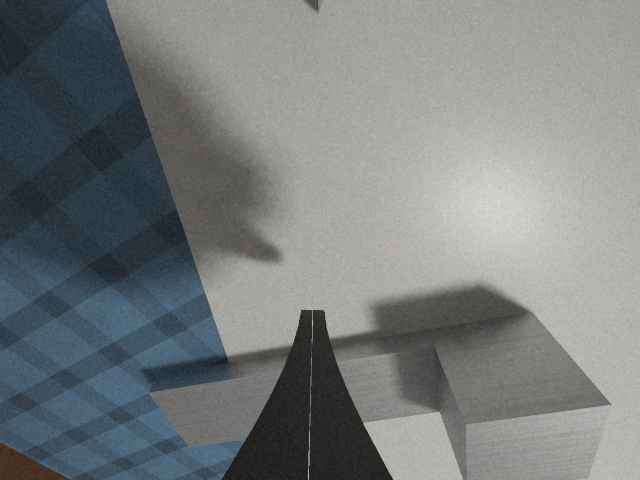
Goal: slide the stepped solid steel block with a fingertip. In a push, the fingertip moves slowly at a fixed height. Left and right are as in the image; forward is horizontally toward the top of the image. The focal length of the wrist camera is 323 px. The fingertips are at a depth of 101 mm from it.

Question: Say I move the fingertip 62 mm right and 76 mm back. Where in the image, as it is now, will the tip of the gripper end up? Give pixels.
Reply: [459, 451]

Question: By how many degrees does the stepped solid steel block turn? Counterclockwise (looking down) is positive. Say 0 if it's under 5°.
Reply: 0

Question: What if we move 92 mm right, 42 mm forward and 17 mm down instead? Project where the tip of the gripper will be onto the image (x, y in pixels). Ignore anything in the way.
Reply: [623, 167]

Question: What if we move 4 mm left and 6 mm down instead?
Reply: [302, 302]

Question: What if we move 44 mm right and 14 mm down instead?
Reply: [439, 286]
